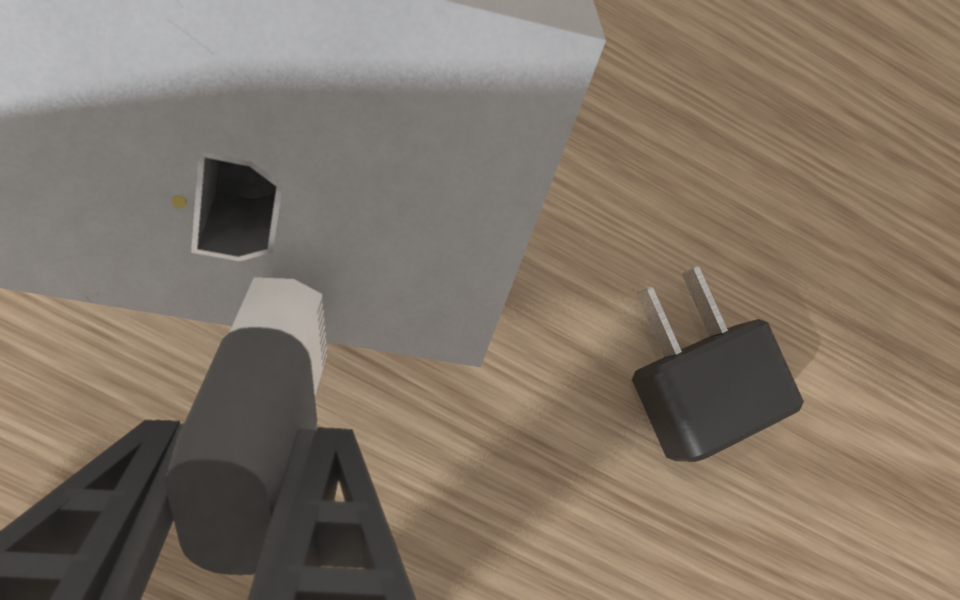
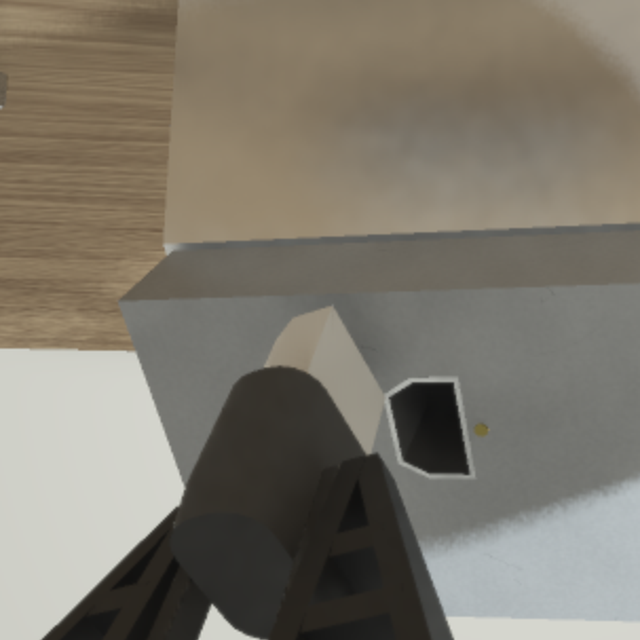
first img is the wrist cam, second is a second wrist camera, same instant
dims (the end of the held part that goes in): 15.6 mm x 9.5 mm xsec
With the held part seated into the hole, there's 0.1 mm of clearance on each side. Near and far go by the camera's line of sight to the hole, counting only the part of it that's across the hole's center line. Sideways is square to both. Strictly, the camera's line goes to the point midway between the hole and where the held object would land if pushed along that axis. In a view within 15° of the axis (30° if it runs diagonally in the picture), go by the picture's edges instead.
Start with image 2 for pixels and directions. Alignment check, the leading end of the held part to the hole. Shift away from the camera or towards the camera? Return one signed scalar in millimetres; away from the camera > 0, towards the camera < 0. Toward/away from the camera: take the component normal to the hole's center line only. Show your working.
Image 2: leading end at (328, 361), hole at (428, 429)
Image 1: leading end at (292, 322), hole at (236, 211)
Let g be the gap along the axis, d the offset away from image 2's camera, and s the offset to the right in image 2
s ≈ -16.4 mm
In image 2 it looks -3.3 mm out along the axis: 0.62 g + 0.78 d + 0.07 s = -3.3
In image 1 it looks 13.2 mm out along the axis: 0.61 g - 0.71 d - 0.35 s = 13.2
Solving: g = 4.7 mm, d = -6.5 mm
Answer: 6.5
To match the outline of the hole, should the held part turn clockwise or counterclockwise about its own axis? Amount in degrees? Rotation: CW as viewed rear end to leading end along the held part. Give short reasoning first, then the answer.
Across its leading end, its midline runs from (296, 370) to (360, 351)
Matched to the hole, that would run from (293, 363) to (363, 358)
So it's rolled about 14° counterclockwise
Answer: clockwise, 14 degrees
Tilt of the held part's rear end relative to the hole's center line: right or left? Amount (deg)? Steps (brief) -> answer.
Leading end at (328, 361)
30 mm back along its center line: (269, 525)
If it were straight, that would be at (236, 507)
The difference has a component of 37.5 px right
At about 9.49 px/mm, that's 37.5 / 9.49 = 4.0 mm
Its rear end leans asin(4.0 / 30) = 8° that way, so its leading end points left
Answer: right, 8 degrees
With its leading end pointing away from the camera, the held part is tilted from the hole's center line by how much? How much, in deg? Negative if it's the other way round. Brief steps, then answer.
If it were straight, the held part would be seen about 37° from end-on
It's seen about 38° from end-on
Its rear end leans 38 - 37 = 1° away from the camera, so its leading end points towards the camera
Answer: -1
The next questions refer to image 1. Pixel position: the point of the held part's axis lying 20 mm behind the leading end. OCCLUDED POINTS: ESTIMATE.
(260, 414)
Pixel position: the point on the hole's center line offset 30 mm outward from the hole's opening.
(191, 367)
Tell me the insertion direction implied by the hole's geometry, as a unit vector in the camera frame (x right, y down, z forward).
[-0.03, -0.66, 0.75]
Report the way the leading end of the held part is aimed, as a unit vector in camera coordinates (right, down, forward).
[0.04, -0.57, 0.82]
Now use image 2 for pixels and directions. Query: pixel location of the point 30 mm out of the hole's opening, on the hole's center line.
(366, 579)
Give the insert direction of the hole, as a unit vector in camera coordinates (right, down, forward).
[0.15, -0.50, 0.85]
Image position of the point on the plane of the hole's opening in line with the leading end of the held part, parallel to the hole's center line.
(339, 343)
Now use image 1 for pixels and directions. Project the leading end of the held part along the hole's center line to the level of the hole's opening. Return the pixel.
(296, 300)
